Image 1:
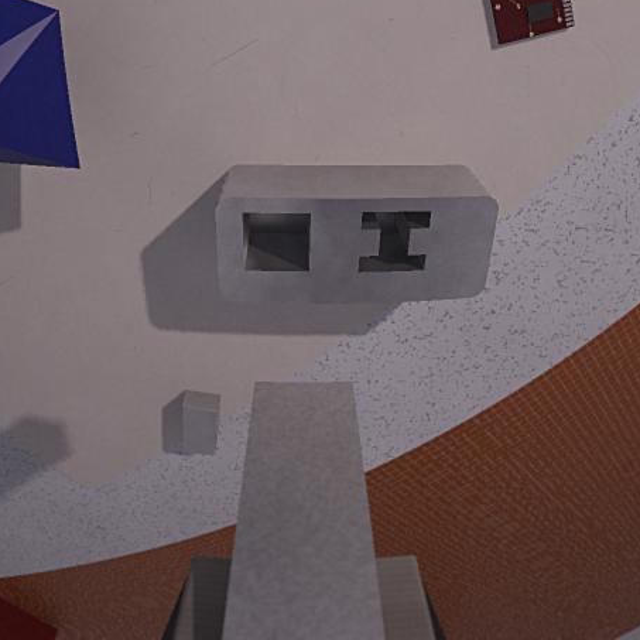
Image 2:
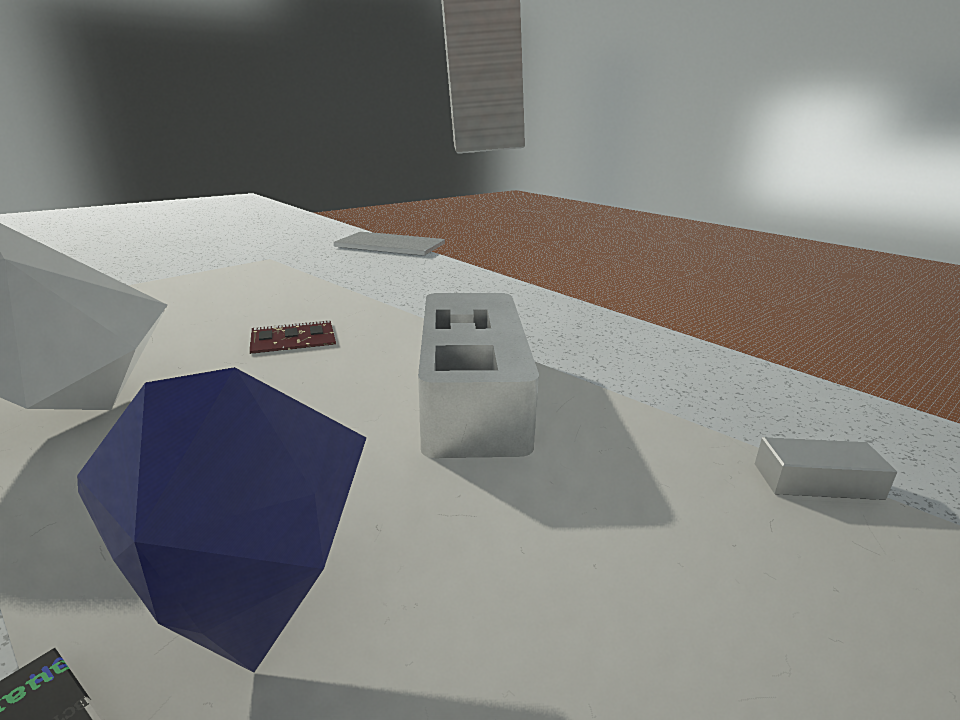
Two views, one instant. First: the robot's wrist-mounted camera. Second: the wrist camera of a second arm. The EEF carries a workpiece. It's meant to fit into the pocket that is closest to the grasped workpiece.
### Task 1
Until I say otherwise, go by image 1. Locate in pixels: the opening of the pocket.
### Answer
(276, 243)
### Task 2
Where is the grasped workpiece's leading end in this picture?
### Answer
(303, 415)
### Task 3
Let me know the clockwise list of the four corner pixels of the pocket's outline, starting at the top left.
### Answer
(242, 212), (310, 213), (309, 271), (244, 270)
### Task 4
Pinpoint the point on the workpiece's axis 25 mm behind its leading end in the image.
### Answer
(303, 488)
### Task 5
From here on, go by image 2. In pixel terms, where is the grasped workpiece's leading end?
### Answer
(487, 147)
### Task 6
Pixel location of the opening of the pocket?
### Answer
(465, 357)
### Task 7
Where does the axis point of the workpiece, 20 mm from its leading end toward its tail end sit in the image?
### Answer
(483, 84)
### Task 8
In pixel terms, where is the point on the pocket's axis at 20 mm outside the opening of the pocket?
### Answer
(465, 310)
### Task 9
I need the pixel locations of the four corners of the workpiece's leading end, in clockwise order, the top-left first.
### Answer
(455, 147), (514, 142), (523, 148), (457, 153)
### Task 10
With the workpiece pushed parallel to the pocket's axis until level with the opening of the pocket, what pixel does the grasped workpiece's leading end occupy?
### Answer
(483, 348)
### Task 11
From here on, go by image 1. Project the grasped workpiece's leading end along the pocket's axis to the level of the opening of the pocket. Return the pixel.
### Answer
(299, 261)
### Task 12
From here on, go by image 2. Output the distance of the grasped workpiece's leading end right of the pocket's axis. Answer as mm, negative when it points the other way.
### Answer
7.3
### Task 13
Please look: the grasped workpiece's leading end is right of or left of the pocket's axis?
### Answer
right
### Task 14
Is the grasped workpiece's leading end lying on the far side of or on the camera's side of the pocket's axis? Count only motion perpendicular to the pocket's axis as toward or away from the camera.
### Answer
far side
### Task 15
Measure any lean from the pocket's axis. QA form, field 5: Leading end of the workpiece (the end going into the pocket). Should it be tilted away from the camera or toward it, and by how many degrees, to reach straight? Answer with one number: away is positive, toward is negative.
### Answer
-1.5°
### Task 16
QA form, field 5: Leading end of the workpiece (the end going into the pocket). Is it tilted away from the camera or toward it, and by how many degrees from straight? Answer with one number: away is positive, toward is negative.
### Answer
1.5°
